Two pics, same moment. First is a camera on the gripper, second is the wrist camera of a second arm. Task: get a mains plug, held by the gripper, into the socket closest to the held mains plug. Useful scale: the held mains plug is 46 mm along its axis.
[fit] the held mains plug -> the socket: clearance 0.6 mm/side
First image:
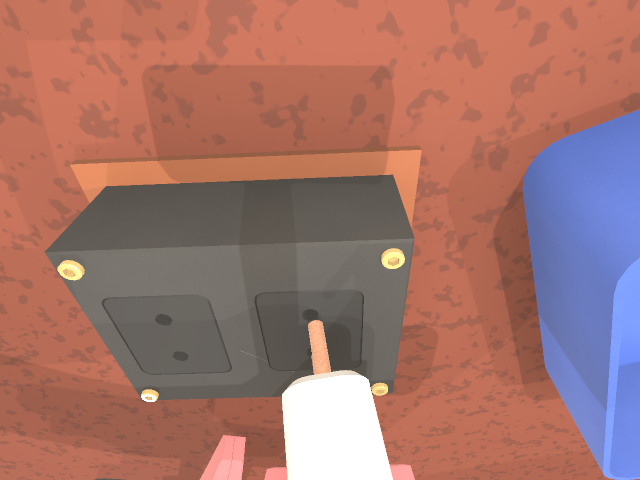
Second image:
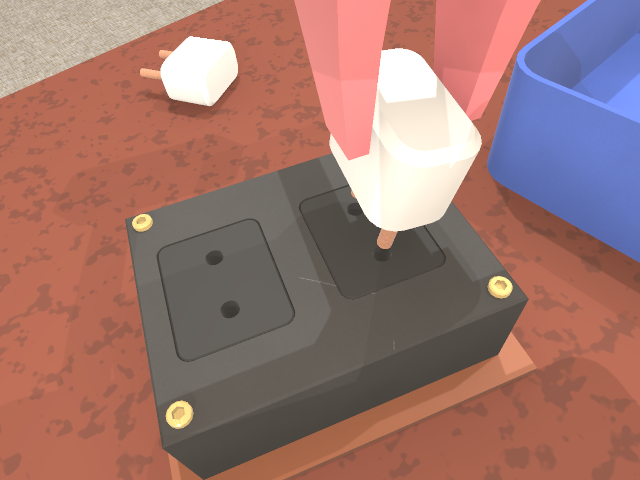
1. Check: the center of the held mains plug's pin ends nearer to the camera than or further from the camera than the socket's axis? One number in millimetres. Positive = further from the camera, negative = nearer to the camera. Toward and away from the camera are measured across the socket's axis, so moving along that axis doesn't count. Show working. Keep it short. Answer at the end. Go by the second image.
The second image: tip at [370, 218], socket at [368, 230]
The first image: tip at [316, 339], socket at [312, 334]
Let g be the gap along the axis, d the offset away from the second image's camera, and s the offset to the right in the second image
s ≈ 0.6 mm
In the second image it looks 3.7 mm out along the axis: 0.63 g + 0.78 d = 3.7
In the first image it looks 1.4 mm out along the axis: 0.79 g - 0.57 d + 0.23 s = 1.4
Solving: g = 3.2 mm, d = 2.2 mm
Final answer: 2.2
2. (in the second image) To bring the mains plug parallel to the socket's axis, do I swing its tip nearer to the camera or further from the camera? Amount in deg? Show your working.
Tip at [370, 218]
30 mm back along its center line: [394, 146]
If it were straight, that would be at [372, 139]
The difference has a component of 4.9 px nearer to the camera
At about 2.69 px/mm, that's 4.9 / 2.69 = 1.8 mm
Its rear end leans asin(1.8 / 30) = 3° that way, so its tip points further from the camera
Final answer: 3 degrees nearer
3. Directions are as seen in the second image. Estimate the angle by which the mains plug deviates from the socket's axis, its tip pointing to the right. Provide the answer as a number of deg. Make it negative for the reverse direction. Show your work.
Tip at [370, 218]
30 mm back along its center line: [394, 146]
If it were straight, that would be at [372, 139]
The difference has a component of 22.4 px to the right
At about 4.08 px/mm, that's 22.4 / 4.08 = 5.5 mm
Its rear end leans asin(5.5 / 30) = 11° that way, so its tip points to the left
Final answer: -11
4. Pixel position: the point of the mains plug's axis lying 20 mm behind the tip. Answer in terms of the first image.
[326, 404]
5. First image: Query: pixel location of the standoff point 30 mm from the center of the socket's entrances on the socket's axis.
[310, 429]
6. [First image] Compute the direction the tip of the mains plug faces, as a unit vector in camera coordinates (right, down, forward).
[-0.15, -0.70, 0.70]
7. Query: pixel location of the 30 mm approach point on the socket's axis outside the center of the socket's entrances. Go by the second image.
[369, 155]
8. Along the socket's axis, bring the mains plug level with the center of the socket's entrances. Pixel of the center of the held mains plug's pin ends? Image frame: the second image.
[370, 224]
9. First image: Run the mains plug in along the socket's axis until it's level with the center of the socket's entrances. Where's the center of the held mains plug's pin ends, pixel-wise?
[316, 331]
